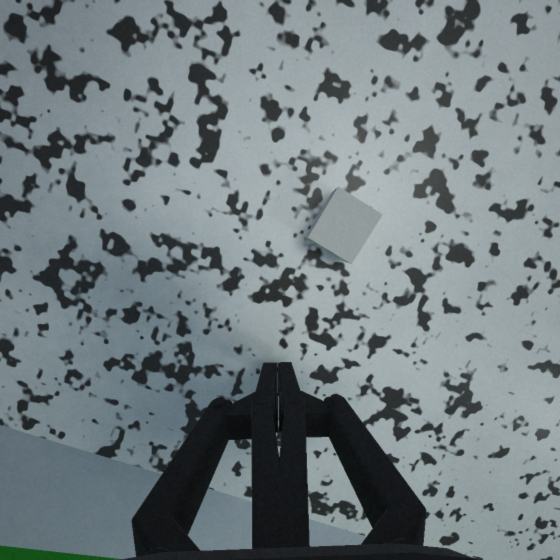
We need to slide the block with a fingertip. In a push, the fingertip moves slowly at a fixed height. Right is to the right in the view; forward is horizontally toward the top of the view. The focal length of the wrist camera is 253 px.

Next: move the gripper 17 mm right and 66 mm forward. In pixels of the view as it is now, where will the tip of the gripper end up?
[315, 236]

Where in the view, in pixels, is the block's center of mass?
[341, 226]

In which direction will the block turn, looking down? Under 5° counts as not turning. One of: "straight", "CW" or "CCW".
CW
